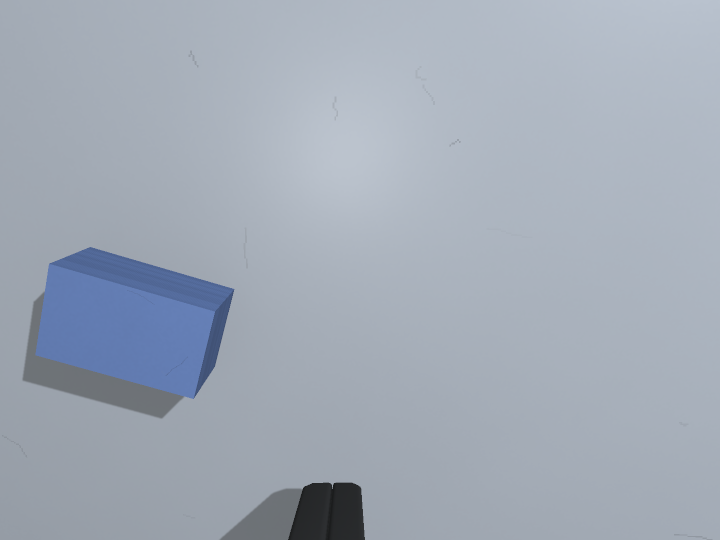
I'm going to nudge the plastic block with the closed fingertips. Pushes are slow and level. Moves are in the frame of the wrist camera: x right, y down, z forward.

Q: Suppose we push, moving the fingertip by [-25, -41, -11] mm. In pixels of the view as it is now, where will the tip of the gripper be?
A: [211, 319]

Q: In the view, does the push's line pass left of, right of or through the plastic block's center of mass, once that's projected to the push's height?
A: Right of it

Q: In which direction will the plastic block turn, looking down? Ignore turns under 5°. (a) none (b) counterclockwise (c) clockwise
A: b

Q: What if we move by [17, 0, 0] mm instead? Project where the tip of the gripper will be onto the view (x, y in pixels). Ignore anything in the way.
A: [403, 490]

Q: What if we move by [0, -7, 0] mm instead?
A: [332, 458]
